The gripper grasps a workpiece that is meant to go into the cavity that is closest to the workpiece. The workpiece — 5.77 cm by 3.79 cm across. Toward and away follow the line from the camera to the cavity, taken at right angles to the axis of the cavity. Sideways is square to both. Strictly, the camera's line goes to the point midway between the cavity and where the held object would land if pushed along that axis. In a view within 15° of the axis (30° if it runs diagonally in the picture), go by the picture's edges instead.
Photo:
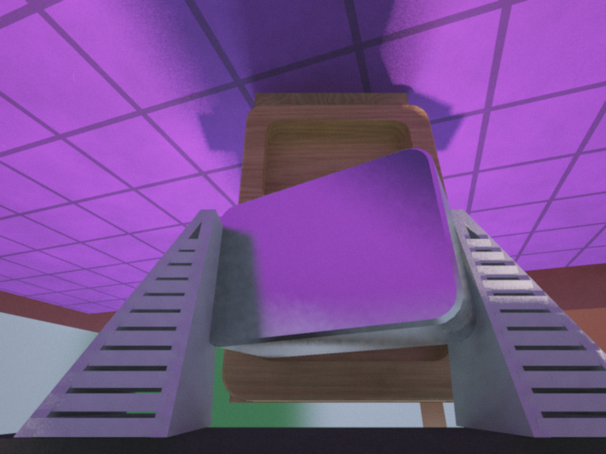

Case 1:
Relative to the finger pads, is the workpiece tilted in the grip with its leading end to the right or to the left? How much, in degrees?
Right, 30°

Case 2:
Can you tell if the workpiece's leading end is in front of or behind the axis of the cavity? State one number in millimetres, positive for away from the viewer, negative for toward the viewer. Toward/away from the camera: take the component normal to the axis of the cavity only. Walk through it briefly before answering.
Leading end at (346, 278), cavity at (348, 295)
Gap along the axis ≈ 17.2 mm
Pushed straight in, it lands at (340, 295)
Its miss has a component of 3.6 px toward the viewer
Scale that way ≈ 3.07 px/mm
Offset = 3.6 / 3.07 = 1.2 mm
So: -1.2

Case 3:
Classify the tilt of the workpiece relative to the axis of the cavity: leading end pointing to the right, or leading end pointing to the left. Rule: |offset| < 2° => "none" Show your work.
Leading end at (346, 278)
20 mm back along its center line: (311, 251)
If it were straight, that would be at (358, 248)
The difference has a component of 41.8 px to the left
At about 4.55 px/mm, that's 41.8 / 4.55 = 9.2 mm
Its back end leans asin(9.2 / 20) = 27° that way, so its leading end points to the right
So: Right

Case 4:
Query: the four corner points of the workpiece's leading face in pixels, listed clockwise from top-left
(264, 240), (443, 193), (476, 338), (258, 356)

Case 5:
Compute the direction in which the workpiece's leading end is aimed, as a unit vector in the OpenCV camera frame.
[0.50, 0.41, 0.76]

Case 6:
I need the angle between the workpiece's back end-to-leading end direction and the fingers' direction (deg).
91°

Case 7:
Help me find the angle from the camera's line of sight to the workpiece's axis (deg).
29°

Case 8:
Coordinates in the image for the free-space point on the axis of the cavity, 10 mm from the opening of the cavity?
(352, 285)
